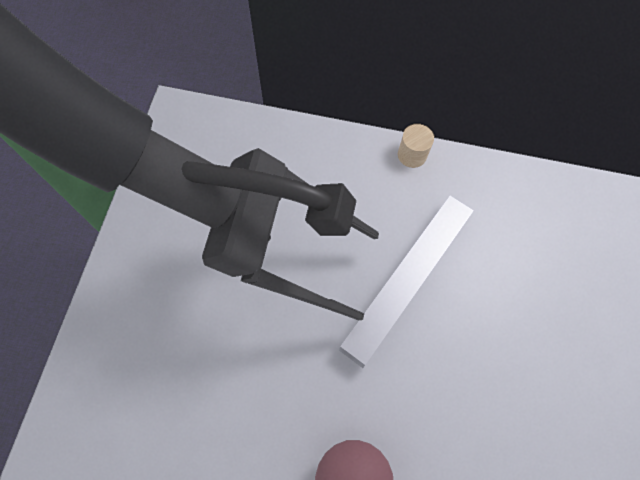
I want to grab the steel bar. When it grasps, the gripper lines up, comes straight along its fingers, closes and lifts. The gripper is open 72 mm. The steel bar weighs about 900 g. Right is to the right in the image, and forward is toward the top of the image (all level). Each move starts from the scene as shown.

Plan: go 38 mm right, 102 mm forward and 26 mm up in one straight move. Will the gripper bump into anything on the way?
No.

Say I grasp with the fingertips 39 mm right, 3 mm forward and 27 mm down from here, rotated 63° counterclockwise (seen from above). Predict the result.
It's held firmly, and lifts cleanly.

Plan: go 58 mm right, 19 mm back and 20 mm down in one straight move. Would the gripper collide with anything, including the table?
Yes

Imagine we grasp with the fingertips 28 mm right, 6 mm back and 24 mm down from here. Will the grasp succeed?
No.

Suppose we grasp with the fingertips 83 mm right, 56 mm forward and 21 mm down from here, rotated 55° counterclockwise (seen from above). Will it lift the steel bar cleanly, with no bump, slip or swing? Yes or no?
No

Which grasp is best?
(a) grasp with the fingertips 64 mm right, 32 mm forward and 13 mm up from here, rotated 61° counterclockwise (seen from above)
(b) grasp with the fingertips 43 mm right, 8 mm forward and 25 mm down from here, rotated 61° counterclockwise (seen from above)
(b)

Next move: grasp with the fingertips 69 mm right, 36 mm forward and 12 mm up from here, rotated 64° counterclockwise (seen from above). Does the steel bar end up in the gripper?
No

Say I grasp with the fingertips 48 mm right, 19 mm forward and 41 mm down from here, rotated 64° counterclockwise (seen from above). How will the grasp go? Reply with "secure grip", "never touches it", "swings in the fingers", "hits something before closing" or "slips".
hits something before closing

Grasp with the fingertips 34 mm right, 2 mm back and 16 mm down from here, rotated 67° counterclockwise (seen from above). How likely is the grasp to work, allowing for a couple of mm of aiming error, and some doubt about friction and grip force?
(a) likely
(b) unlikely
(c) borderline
c

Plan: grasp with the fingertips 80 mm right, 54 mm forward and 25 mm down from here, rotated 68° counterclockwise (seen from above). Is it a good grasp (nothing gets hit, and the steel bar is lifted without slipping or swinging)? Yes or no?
No

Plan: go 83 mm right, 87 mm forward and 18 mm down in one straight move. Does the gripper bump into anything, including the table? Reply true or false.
true

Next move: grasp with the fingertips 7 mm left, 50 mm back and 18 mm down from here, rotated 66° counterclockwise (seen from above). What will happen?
It swings in the fingers, since they grip too far from its center of mass.
